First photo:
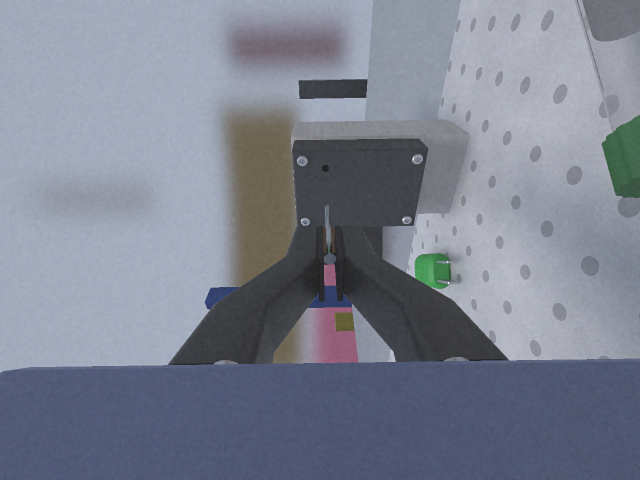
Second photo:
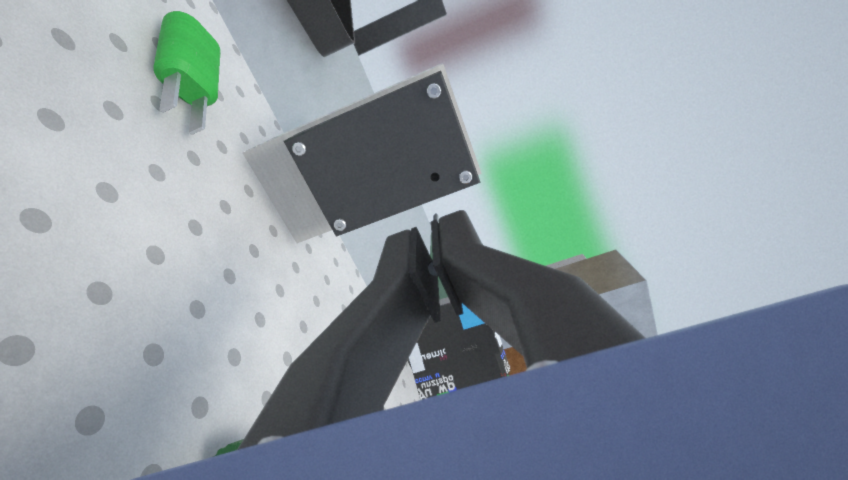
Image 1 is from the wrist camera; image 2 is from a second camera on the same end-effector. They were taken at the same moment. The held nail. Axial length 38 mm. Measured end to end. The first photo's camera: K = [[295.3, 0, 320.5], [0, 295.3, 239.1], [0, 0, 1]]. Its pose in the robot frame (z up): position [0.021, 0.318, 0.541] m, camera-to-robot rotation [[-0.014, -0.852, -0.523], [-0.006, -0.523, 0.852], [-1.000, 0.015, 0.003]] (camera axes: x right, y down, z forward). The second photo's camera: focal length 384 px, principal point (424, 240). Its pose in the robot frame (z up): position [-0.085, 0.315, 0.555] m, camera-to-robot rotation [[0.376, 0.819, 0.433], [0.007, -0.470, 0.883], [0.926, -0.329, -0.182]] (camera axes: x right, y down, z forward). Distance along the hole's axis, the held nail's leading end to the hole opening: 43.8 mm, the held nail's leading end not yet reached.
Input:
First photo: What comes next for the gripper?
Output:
It's lined up and straight, so slide it straight in.
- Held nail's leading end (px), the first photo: (327, 204)
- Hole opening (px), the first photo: (325, 168)
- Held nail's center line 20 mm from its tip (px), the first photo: (328, 229)
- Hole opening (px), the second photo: (435, 177)
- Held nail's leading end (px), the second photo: (435, 213)
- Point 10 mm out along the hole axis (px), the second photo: (435, 183)
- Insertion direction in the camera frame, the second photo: [0.03, -0.43, 0.90]
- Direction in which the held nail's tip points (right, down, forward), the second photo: [0.03, -0.43, 0.90]
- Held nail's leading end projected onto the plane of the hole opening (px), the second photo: (435, 177)
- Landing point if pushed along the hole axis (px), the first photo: (325, 167)
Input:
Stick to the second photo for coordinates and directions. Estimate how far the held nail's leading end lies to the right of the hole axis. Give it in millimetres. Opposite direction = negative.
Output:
0.3
